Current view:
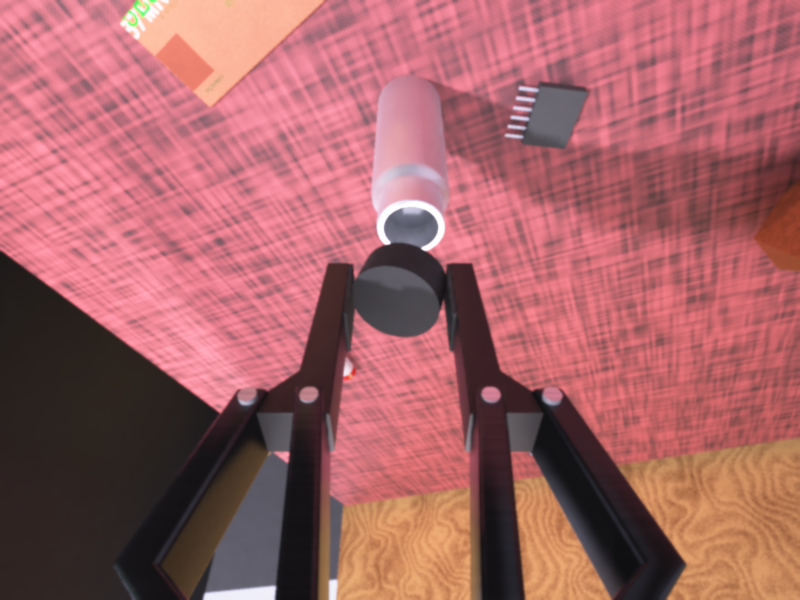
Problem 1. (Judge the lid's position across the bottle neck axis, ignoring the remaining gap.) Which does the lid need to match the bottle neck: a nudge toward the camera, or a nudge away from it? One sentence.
It needs a nudge toward the camera.

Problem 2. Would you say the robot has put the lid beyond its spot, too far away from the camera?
Yes

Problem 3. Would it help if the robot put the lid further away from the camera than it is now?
No

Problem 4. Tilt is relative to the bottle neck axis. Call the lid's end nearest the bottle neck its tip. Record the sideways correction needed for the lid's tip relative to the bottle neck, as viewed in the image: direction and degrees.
Left, 14°

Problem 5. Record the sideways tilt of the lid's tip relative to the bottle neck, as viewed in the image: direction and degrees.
Right, 14°

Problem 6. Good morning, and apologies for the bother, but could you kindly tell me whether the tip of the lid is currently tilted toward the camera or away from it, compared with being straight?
Away

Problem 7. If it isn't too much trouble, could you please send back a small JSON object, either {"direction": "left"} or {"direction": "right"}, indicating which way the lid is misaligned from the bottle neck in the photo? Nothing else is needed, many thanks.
{"direction": "left"}

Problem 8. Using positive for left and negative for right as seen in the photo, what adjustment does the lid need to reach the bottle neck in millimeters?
-2.2 mm

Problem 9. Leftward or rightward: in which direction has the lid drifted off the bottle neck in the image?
Leftward
